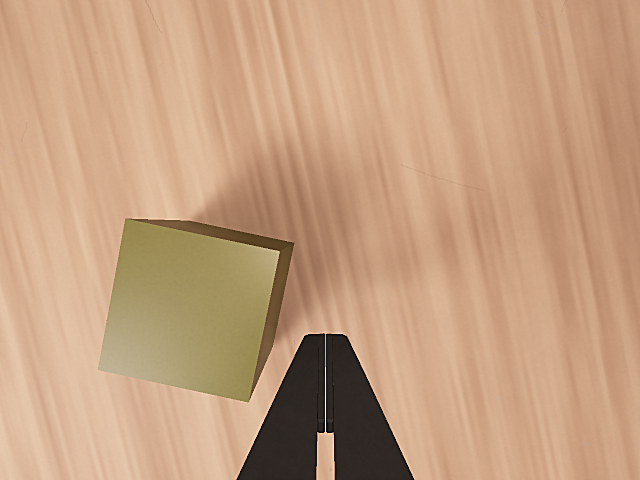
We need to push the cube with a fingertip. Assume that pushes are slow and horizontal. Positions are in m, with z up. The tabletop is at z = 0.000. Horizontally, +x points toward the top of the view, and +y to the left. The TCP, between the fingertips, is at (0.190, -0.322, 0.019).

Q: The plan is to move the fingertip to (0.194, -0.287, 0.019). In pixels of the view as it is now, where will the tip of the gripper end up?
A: (214, 327)

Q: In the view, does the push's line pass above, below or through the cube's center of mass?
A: Below it

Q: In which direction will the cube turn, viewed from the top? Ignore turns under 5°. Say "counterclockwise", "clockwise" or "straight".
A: clockwise
